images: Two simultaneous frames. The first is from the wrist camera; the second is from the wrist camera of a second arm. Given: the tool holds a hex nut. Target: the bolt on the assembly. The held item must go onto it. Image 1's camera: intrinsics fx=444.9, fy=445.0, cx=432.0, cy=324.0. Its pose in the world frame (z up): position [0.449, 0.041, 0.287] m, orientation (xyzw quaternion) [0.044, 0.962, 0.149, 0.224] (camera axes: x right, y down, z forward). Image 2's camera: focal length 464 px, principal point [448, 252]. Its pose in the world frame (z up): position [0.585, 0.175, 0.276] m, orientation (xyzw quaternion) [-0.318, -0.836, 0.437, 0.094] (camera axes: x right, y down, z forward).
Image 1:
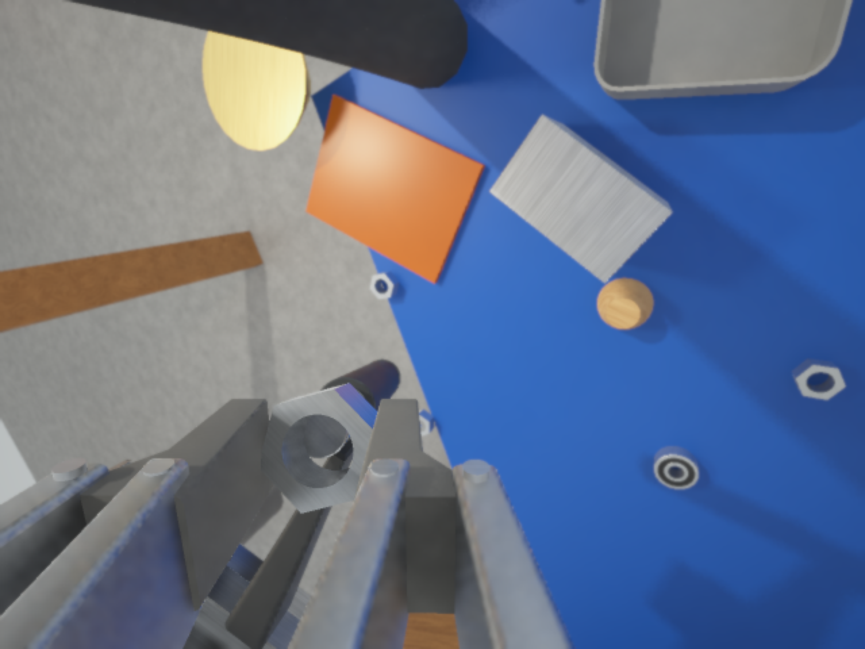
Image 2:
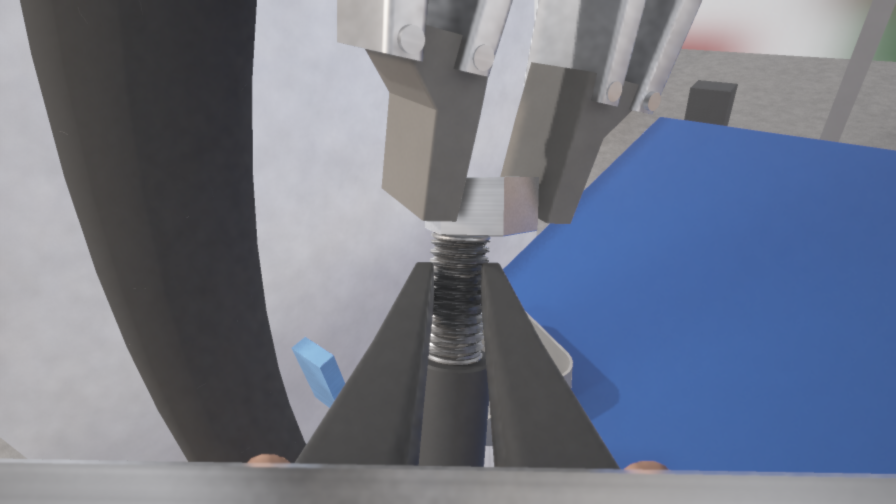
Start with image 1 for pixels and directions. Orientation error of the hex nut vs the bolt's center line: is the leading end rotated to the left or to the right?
right

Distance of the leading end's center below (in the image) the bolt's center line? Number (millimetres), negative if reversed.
+1.8

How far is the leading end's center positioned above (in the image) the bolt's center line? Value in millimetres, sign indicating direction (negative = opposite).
-1.8

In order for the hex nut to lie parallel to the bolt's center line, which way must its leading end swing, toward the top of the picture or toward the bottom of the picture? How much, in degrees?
up, 0.4 degrees
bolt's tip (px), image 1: [318, 429]
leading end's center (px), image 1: [335, 437]
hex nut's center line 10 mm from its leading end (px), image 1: [322, 447]
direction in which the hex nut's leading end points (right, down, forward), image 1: [0.08, 0.03, 1.00]
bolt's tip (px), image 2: [460, 233]
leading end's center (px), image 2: [479, 229]
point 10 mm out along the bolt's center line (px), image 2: [463, 194]
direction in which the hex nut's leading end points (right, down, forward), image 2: [0.00, 0.99, 0.16]
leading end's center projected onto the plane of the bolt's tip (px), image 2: [479, 234]
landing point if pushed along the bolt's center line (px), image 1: [336, 436]
